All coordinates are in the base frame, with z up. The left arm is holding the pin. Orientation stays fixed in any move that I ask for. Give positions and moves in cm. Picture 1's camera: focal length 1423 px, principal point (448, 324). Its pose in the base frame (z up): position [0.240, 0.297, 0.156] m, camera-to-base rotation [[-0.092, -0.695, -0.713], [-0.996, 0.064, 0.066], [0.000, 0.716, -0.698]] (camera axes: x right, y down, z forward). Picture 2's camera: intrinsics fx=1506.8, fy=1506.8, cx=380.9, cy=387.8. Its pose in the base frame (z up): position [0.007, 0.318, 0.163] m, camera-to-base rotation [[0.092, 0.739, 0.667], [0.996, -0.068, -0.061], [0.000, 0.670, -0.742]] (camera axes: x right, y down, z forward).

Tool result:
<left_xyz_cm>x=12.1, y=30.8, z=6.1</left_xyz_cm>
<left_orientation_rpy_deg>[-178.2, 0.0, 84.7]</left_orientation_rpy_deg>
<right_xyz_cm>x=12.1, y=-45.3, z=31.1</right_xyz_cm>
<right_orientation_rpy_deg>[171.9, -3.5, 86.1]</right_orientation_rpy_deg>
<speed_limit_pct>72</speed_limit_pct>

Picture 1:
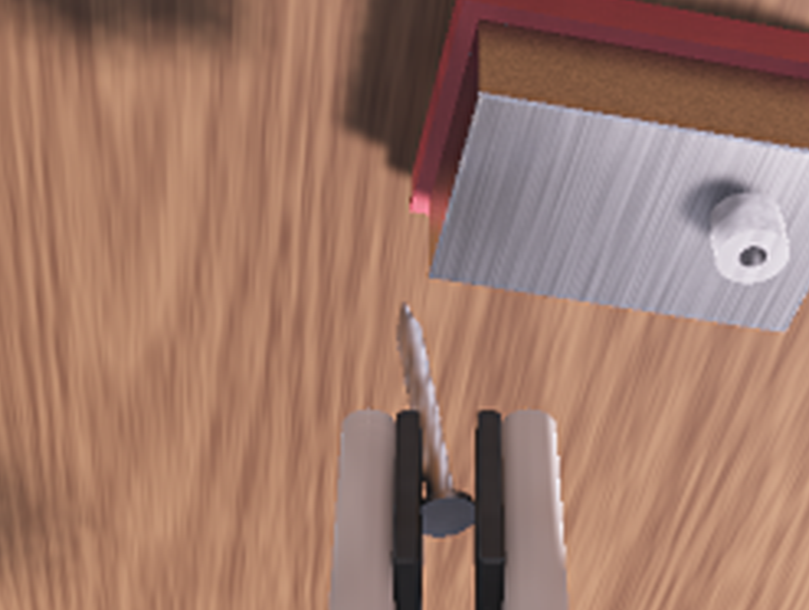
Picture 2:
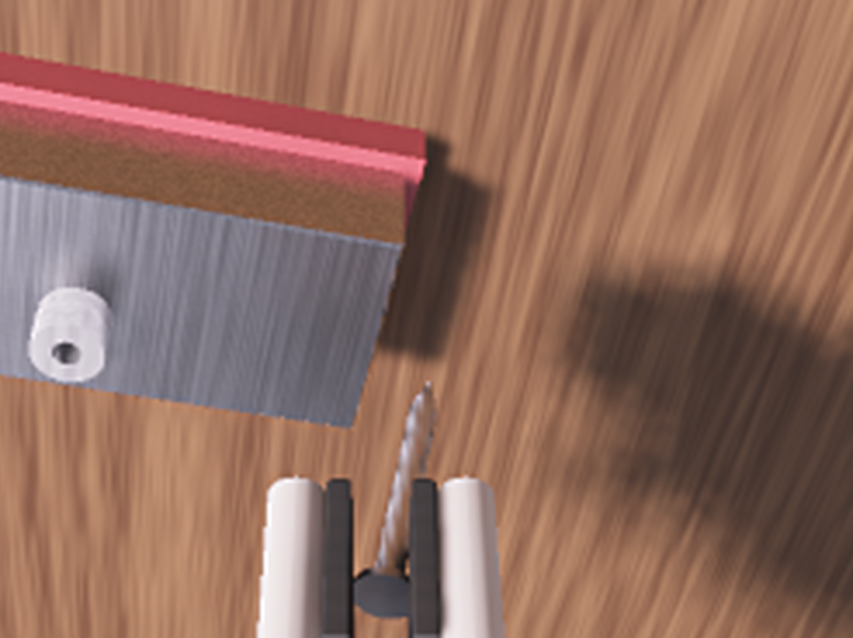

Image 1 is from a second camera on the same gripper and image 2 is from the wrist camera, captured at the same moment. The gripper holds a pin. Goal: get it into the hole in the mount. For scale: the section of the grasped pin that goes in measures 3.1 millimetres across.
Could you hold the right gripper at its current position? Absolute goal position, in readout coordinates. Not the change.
x=12.1, y=-45.3, z=31.1
